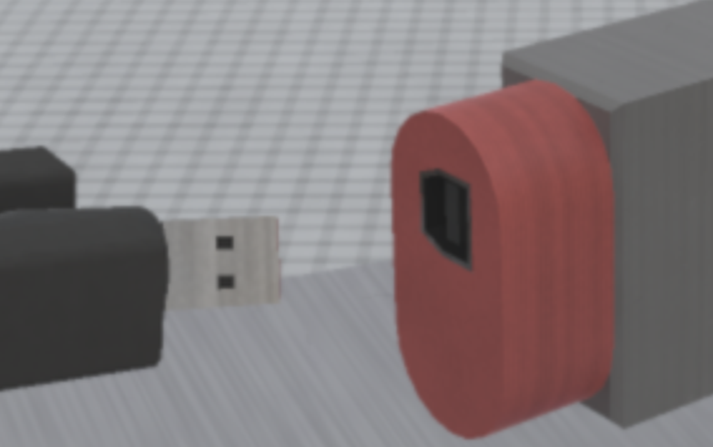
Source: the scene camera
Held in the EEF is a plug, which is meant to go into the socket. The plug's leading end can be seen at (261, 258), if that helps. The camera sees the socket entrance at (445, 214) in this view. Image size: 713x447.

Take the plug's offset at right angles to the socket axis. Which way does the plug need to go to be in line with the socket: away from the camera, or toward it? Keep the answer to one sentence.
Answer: It needs to go away from the camera.

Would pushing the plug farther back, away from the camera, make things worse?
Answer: No

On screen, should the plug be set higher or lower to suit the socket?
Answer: lower

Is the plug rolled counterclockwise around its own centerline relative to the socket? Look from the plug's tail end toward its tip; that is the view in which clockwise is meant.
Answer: Yes

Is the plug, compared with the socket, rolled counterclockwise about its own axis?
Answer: Yes

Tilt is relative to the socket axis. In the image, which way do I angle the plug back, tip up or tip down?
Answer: Tip up

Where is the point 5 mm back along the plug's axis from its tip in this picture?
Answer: (213, 261)

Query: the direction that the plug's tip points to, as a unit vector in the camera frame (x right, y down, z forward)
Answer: [0.82, -0.01, 0.57]

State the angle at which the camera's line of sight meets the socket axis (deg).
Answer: 58.2 degrees

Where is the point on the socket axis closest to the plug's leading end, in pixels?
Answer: (229, 281)

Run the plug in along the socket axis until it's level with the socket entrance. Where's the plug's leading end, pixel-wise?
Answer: (482, 191)

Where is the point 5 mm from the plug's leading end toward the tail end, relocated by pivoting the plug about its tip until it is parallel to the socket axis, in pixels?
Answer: (214, 272)
